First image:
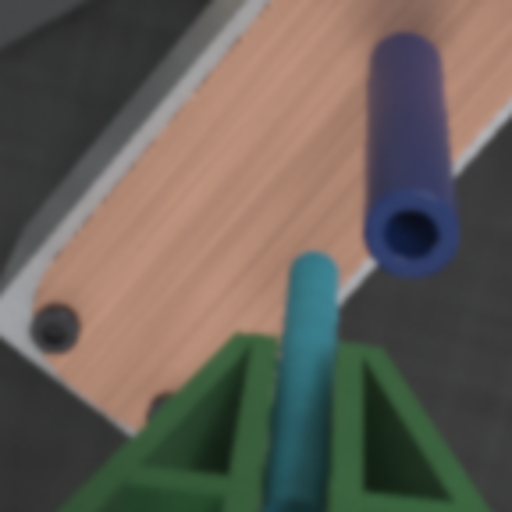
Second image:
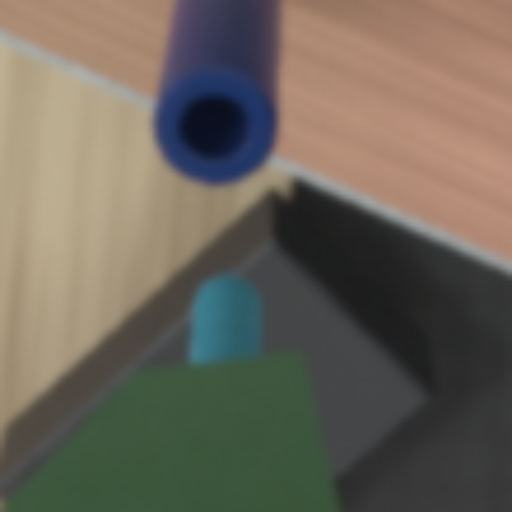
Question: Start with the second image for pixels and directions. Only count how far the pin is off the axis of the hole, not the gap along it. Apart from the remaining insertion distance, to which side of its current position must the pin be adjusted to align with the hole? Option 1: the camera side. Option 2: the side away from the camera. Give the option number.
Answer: 1

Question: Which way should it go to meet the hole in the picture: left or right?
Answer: Left
